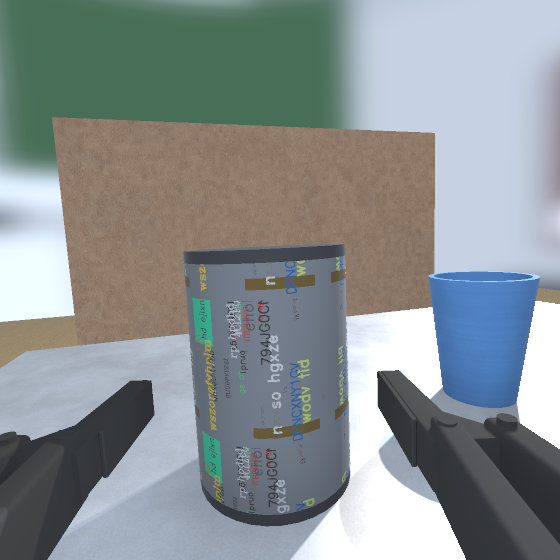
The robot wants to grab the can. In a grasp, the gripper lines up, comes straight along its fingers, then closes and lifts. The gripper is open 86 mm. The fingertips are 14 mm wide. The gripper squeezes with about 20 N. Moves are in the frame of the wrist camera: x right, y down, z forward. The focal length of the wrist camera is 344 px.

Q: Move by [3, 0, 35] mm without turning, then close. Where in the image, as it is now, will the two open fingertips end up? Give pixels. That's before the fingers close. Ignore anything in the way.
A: [186, 372] and [363, 365]

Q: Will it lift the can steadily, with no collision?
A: Yes.
